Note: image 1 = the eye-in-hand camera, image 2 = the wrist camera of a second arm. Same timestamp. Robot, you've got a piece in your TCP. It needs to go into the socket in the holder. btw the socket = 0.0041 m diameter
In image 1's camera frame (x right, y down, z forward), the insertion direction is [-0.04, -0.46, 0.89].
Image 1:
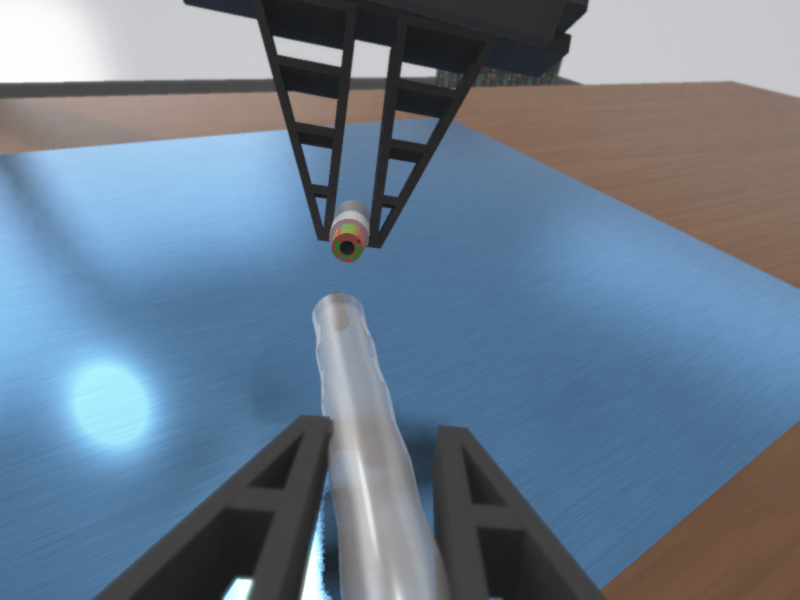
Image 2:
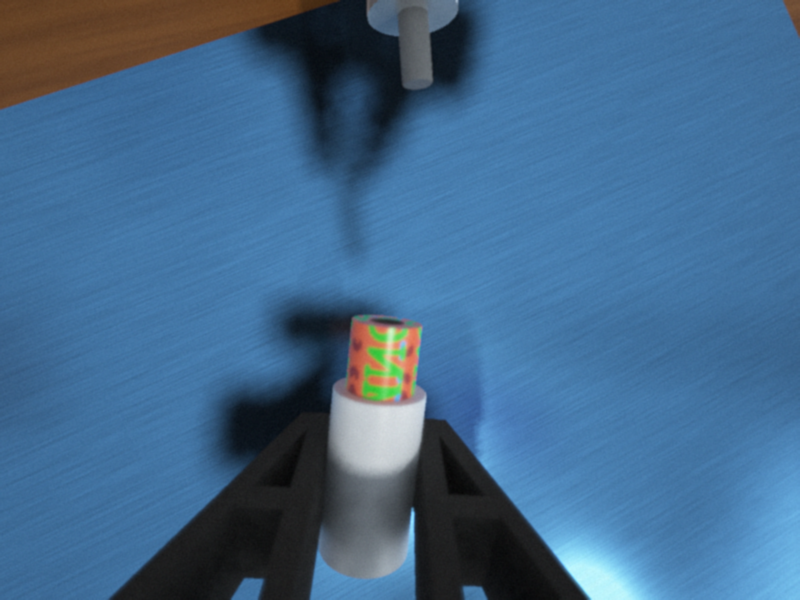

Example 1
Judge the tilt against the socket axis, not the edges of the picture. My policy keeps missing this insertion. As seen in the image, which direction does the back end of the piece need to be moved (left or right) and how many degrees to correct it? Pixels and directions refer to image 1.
Left, 11 degrees

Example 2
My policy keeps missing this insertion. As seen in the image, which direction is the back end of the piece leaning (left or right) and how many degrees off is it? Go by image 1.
Right, 11 degrees

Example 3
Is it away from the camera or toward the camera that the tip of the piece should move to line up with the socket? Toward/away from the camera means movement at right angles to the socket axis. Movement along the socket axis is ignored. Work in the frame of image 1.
Toward

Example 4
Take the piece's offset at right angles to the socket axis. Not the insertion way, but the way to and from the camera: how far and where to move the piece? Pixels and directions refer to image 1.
1.3 mm closer to the camera
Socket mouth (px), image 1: [347, 248]
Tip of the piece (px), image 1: [334, 298]
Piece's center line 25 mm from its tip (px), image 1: [348, 366]
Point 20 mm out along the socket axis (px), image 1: [341, 277]
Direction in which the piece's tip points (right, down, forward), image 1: [-0.22, -0.47, 0.86]
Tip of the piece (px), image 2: [417, 84]
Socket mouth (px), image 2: [387, 321]
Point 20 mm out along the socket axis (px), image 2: [404, 155]
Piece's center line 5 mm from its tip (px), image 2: [414, 39]
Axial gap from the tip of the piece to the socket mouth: 28.6 mm
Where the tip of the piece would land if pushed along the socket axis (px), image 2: [392, 320]
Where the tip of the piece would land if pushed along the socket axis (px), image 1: [344, 251]
